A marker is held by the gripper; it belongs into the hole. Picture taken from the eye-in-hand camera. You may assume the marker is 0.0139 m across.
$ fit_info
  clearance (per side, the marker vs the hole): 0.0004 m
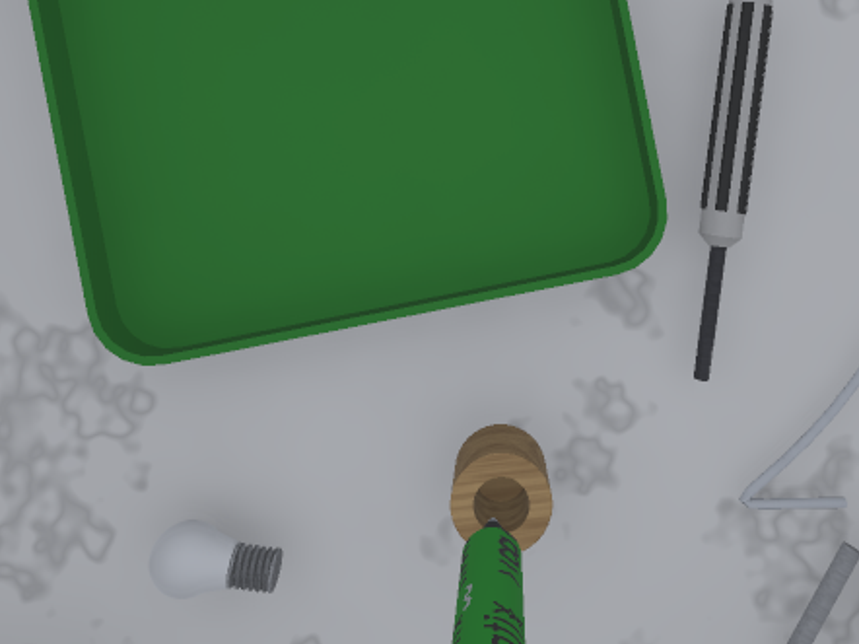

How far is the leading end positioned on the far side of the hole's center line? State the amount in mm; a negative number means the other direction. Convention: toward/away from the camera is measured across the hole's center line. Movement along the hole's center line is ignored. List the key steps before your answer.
Leading end at [493, 520], hole at [501, 505]
Gap along the axis ≈ 0.2 mm
Pushed straight in, it lands at [493, 519]
Its miss has a component of 14.3 px to the far side
Scale that way ≈ 3.88 px/mm
Offset = 14.3 / 3.88 = 3.7 mm
Answer: 3.7
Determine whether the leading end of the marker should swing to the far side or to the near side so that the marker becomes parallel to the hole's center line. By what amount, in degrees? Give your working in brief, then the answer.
If it were straight, the marker would be seen about 22° from end-on
It's seen about 23° from end-on
Its back end leans 23 - 22 = 1° to the far side, so its leading end points to the near side
Answer: 1° to the far side
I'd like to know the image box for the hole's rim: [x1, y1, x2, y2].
[473, 476, 529, 533]
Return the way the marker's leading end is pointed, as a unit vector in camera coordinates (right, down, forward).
[0.00, 0.00, 1.00]
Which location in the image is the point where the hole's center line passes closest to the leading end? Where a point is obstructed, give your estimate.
[501, 505]
